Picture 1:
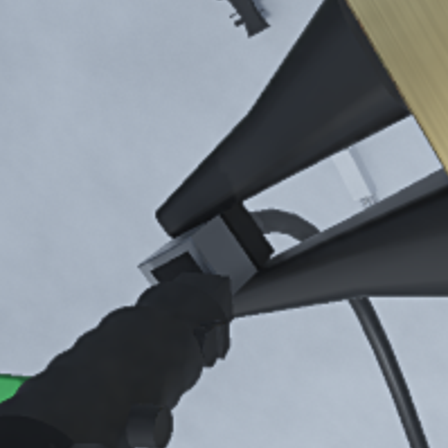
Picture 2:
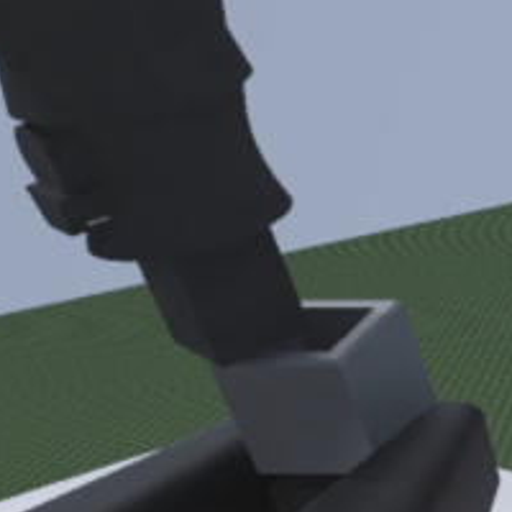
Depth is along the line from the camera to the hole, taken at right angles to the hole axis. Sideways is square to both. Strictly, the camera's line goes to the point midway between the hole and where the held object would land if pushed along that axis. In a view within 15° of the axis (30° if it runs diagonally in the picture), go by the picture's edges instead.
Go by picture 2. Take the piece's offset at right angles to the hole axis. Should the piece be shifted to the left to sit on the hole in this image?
No
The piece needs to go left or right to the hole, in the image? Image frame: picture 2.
Right
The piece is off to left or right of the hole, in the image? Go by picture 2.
Left
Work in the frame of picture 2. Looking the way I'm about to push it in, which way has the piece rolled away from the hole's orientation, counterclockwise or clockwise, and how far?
Clockwise, 32°.
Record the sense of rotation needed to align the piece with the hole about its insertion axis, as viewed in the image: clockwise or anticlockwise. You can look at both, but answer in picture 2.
anticlockwise
